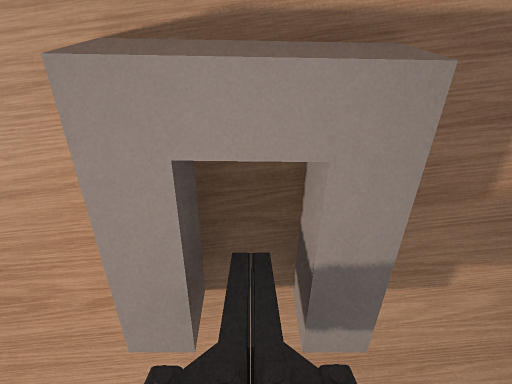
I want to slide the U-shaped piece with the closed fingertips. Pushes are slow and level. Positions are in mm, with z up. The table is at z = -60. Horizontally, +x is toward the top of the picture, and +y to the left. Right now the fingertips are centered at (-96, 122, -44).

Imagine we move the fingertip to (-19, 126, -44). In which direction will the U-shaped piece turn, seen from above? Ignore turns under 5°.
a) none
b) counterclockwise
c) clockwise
a

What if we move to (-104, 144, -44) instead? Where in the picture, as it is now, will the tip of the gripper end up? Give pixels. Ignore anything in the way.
(195, 291)

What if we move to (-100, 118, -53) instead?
(261, 268)
